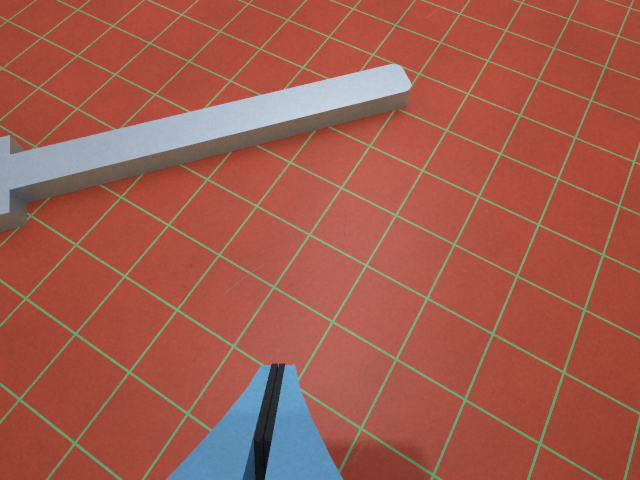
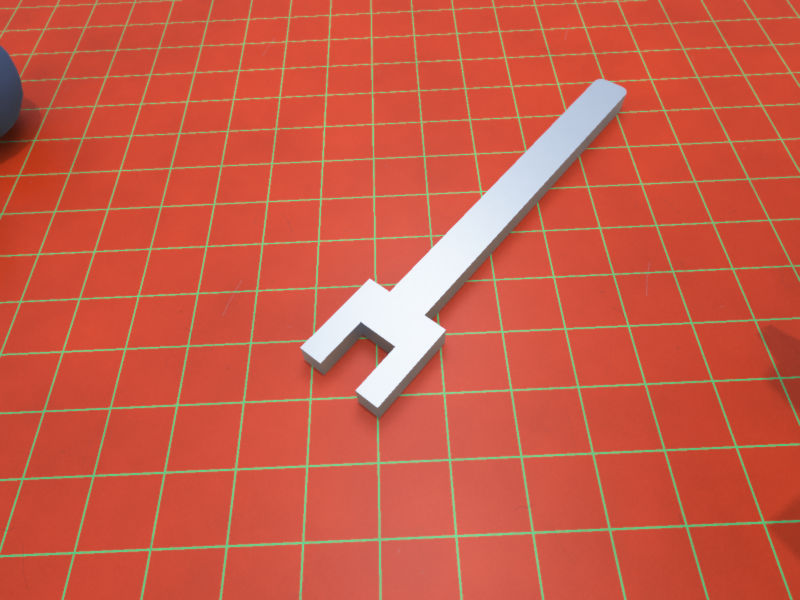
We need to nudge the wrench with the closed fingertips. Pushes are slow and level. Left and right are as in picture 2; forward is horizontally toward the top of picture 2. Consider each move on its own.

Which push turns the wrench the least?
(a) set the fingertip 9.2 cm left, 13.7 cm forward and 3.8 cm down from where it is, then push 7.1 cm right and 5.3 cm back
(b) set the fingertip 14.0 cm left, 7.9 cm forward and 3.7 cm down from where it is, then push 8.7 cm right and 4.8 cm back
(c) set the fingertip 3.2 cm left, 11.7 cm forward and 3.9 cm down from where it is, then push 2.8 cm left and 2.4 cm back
(c)

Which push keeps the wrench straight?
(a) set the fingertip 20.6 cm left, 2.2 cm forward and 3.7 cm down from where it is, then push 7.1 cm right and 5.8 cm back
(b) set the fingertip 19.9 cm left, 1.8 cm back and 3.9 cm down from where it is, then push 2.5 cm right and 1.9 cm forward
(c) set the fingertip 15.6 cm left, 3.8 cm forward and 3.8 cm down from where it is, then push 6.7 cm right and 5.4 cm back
(b)

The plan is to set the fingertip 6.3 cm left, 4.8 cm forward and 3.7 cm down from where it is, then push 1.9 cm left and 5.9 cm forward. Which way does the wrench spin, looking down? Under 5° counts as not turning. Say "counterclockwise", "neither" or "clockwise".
counterclockwise

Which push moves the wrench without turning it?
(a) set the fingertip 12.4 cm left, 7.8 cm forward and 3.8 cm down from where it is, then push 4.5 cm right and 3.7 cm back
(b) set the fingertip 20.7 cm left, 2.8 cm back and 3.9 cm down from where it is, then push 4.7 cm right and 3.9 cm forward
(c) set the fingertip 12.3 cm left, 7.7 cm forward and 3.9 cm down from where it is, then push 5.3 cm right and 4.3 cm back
(b)

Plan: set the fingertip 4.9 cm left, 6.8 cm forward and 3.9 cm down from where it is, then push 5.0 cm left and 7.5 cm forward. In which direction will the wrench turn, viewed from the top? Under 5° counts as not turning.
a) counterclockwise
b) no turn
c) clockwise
a

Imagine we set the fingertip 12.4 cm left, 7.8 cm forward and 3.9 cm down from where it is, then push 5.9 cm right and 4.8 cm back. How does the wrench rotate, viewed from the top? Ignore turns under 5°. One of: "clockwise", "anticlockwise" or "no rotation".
clockwise

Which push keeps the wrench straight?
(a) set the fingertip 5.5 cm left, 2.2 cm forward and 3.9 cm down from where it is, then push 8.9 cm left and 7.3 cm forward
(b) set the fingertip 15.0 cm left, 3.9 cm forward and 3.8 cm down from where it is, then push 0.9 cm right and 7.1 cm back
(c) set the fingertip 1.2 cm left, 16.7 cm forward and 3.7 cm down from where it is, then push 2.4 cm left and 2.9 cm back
(c)
